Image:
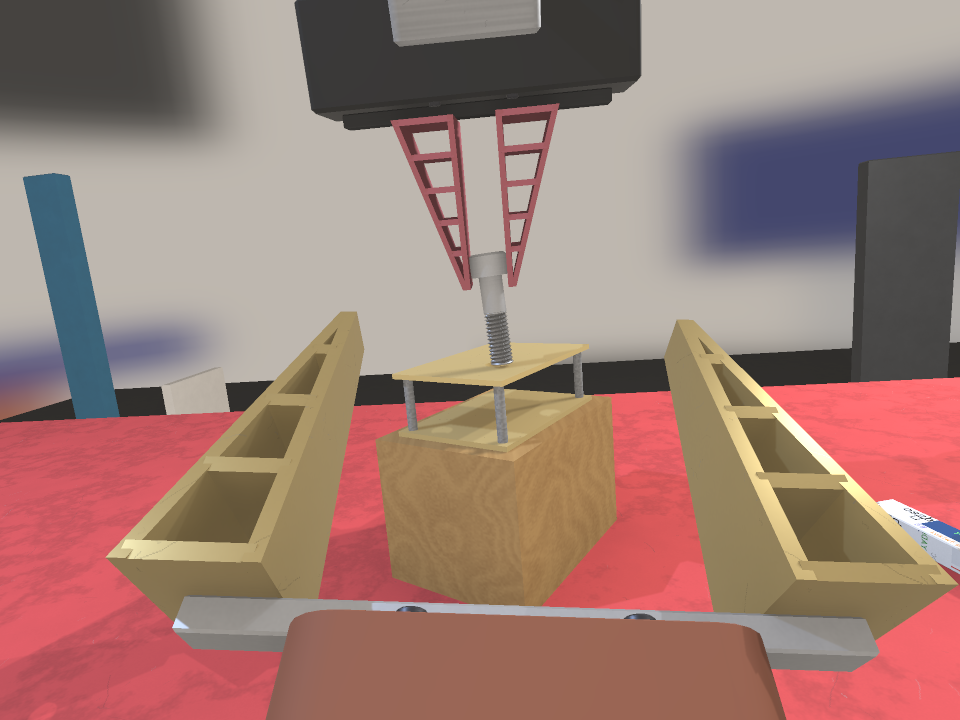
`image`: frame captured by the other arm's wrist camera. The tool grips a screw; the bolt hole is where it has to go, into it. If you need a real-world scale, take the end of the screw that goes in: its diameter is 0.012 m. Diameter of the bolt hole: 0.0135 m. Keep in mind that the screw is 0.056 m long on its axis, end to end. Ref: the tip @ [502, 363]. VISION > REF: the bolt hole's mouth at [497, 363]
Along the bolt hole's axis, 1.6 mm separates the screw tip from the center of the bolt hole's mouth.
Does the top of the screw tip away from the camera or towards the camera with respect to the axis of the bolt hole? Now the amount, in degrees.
1° away

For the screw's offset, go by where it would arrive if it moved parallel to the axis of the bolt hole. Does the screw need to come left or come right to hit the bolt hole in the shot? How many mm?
Left, 2.3 mm

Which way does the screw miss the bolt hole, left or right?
right

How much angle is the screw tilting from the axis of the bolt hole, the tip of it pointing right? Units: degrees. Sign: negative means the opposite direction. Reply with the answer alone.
3

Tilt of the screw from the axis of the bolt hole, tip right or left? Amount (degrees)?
3° right

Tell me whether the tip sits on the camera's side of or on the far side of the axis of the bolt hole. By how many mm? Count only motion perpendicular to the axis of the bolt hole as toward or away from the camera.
Can't tell exactly from this view: somewhere between 15.0 mm to the camera's side and 3.0 mm to the camera's side. I'd look again from closer, or from another side.
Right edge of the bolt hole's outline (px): [510, 362]
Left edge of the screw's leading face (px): [491, 364]
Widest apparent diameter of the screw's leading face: 22 px
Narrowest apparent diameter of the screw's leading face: 4 px
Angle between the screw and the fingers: 8°
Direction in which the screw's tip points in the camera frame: [0.14, 0.98, 0.16]
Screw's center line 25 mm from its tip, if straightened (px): [498, 314]
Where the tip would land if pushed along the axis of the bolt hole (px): [502, 366]
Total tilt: 4°
